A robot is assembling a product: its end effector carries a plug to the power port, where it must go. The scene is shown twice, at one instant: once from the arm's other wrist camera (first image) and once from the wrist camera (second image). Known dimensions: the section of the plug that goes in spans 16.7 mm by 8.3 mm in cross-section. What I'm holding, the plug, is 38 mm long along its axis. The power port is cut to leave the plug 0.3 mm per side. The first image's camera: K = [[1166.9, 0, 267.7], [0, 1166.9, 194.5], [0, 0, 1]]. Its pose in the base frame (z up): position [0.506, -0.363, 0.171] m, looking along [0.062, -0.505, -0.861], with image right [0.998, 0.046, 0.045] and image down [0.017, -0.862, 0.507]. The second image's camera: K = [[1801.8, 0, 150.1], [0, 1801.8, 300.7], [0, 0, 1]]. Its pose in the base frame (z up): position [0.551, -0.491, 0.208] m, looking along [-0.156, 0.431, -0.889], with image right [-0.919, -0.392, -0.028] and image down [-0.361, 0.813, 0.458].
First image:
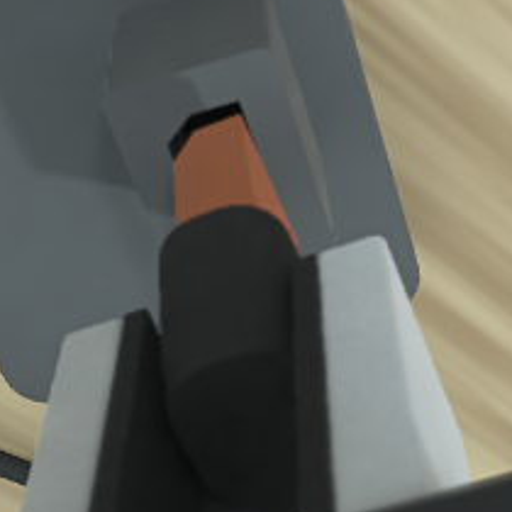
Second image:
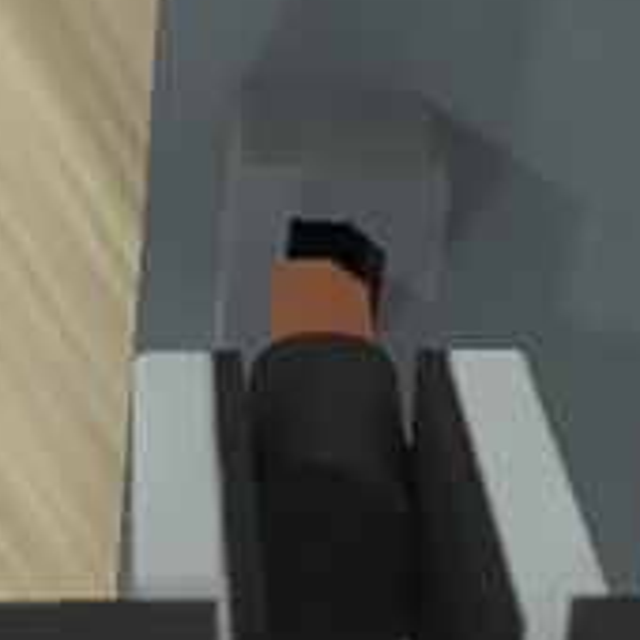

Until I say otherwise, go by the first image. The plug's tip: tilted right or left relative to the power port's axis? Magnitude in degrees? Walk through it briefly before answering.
Tip at [232, 191]
30 mm back along its center line: [257, 381]
If it were straight, that would be at [238, 375]
The difference has a component of 18.9 px right
At about 12.09 px/mm, that's 18.9 / 12.09 = 1.6 mm
Its rear end leans asin(1.6 / 30) = 3° that way, so its tip points left
So: left, 3°
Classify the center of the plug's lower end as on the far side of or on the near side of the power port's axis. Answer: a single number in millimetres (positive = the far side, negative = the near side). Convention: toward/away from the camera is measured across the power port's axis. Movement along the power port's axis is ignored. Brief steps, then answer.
The first image: tip at [232, 191], power port at [223, 179]
The second image: tip at [317, 344], power port at [329, 307]
Let g be the gap along the axis, d the offset away from the first image's camera, and s the offset to the right in the first image
s ≈ 0.8 mm
In the first image it looks 1.3 mm out along the axis: 0.5 g + 0.87 d - 0.01 s = 1.3
In the second image it looks 3.2 mm out along the axis: 0.46 g - 0.77 d - 0.43 s = 3.2
Solving: g = 5.2 mm, d = -1.5 mm
So: -1.5
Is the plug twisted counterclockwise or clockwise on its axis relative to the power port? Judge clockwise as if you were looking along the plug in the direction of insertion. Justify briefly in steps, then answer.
Across its tip, its midline runs from [195, 205] to [269, 177]
Matched to the power port, that would run from [194, 203] to [270, 180]
So it's rolled about 4° counterclockwise
So: counterclockwise
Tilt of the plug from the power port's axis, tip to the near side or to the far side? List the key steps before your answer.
If it were straight, the plug would be seen about 30° from end-on
It's seen about 32° from end-on
Its rear end leans 32 - 30 = 2° to the far side, so its tip points to the near side
So: near side
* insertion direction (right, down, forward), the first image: [-0.04, -0.51, 0.86]
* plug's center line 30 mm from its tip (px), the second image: [323, 521]
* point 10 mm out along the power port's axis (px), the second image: [335, 360]
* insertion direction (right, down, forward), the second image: [0.03, -0.46, 0.89]
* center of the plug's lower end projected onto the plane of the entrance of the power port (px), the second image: [314, 317]
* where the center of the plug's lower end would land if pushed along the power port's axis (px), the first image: [231, 167]
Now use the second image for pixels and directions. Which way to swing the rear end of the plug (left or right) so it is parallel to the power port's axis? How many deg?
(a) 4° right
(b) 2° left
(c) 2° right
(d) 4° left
c
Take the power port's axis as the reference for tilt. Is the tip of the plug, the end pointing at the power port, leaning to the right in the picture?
Yes
